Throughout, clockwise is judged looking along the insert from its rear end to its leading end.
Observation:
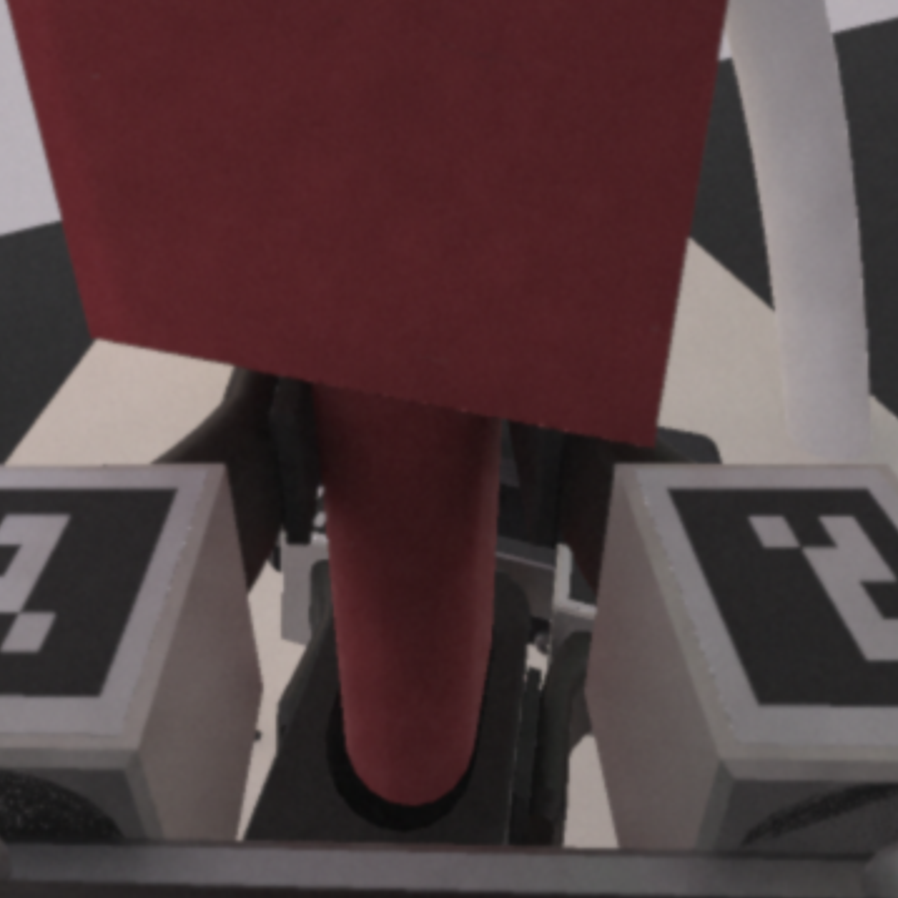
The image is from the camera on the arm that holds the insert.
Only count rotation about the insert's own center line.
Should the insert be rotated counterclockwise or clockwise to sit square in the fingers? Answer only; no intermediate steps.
Counterclockwise

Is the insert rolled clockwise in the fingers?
Yes

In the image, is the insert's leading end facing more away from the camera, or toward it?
Away
